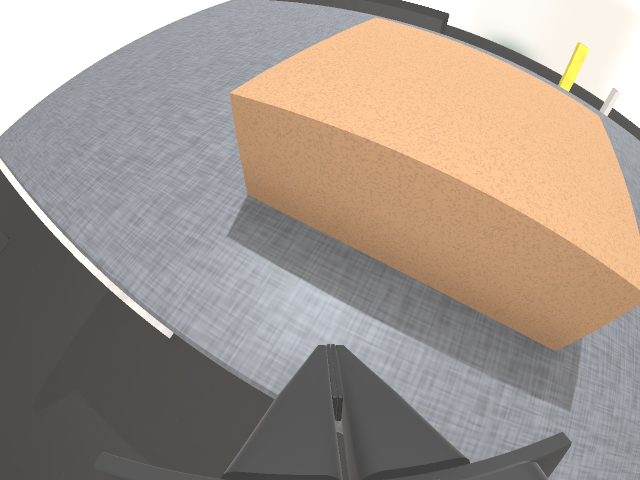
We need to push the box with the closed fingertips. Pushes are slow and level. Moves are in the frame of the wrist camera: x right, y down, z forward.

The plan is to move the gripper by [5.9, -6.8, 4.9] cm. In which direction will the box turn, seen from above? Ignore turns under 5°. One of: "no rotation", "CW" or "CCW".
no rotation

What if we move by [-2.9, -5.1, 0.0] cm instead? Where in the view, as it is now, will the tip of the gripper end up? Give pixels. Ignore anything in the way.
[257, 229]

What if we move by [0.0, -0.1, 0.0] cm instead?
[330, 353]

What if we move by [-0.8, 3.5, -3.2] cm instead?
[308, 471]

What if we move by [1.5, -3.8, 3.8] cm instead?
[356, 257]

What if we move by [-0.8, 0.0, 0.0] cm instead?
[311, 355]
